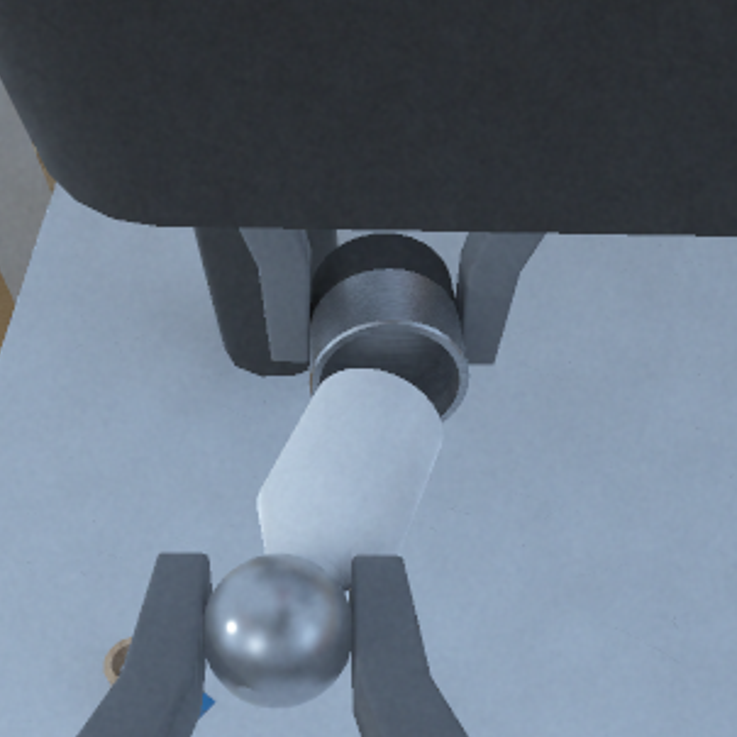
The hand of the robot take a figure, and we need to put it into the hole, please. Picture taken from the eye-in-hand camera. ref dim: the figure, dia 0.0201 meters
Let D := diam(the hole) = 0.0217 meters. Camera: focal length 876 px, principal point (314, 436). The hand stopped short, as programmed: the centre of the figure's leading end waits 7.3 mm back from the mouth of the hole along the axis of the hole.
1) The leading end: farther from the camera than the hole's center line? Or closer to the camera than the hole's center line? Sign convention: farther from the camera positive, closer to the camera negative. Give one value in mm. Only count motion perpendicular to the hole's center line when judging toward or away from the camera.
0
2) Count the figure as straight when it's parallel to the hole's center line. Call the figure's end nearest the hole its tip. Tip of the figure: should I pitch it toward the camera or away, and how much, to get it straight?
Toward, 2.9°
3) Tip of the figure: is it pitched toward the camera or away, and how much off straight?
Away, 2.9°
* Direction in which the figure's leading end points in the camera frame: [0.35, -0.65, 0.67]
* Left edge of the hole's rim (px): (319, 391)
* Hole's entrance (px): (389, 385)
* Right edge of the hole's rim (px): (459, 379)
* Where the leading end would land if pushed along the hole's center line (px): (375, 387)
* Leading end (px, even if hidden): (377, 420)
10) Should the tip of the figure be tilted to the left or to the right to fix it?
The tip should be tilted to the left.
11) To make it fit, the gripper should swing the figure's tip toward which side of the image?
Left
